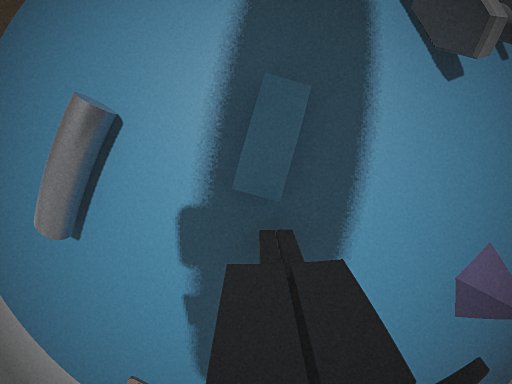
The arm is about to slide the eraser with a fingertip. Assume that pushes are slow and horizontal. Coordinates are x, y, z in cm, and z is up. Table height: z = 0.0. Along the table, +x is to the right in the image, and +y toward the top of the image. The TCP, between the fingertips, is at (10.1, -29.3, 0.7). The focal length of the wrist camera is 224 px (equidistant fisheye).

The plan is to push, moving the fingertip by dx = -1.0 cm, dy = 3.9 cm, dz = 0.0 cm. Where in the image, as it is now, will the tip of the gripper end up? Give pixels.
(255, 170)

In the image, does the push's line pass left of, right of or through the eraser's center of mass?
Left of it

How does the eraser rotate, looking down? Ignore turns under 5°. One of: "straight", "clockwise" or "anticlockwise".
clockwise
